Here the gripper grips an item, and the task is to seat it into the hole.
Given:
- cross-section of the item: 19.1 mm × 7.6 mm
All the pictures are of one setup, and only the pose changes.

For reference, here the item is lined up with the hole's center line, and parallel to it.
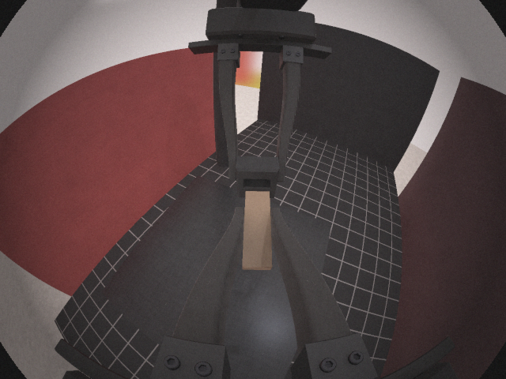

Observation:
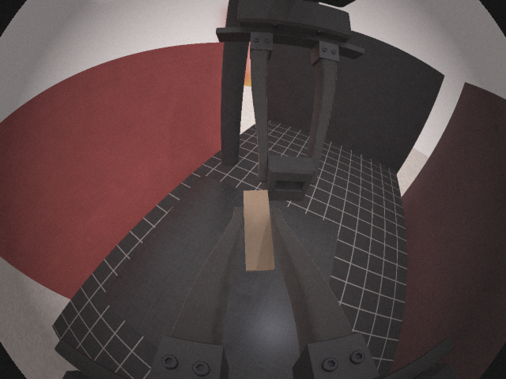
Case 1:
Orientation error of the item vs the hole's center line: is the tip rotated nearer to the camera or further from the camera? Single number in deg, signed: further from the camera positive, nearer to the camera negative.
-7

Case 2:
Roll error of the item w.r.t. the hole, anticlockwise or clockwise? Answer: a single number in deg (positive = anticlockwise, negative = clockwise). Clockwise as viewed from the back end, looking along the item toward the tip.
1

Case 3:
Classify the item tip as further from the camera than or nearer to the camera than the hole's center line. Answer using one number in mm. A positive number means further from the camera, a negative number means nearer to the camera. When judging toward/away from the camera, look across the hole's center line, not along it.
4

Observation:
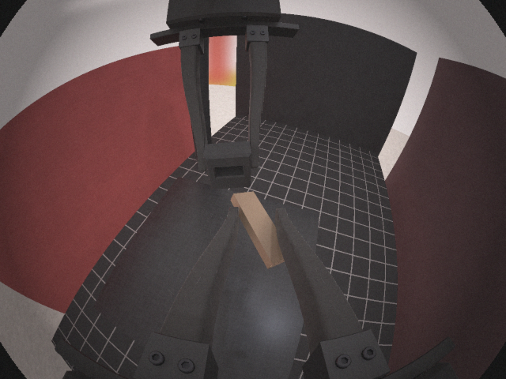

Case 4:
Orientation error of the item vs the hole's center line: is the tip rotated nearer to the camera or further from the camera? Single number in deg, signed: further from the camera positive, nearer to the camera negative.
-1

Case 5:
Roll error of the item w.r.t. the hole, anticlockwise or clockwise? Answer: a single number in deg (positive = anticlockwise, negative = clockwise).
-24

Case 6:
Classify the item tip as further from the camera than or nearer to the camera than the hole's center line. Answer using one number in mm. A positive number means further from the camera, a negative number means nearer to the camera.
15

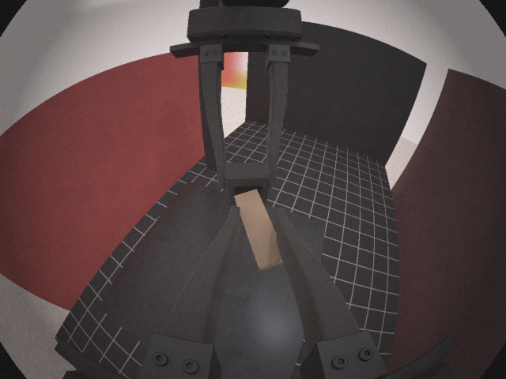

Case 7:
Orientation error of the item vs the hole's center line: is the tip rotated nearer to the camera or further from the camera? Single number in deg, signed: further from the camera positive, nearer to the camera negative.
1

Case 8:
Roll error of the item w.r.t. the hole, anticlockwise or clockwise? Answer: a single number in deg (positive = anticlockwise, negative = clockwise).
6

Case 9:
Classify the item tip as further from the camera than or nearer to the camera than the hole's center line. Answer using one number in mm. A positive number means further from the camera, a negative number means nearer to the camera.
2

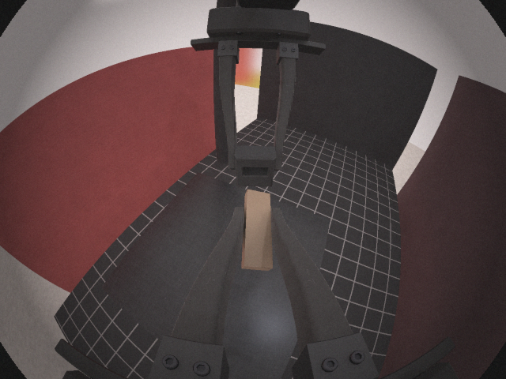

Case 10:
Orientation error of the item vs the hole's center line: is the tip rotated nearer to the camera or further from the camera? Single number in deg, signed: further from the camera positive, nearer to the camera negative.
0

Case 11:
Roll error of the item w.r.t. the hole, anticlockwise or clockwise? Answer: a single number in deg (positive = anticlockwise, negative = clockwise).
-15

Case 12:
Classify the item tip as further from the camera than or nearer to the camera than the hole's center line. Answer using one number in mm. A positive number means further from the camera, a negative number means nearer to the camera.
2
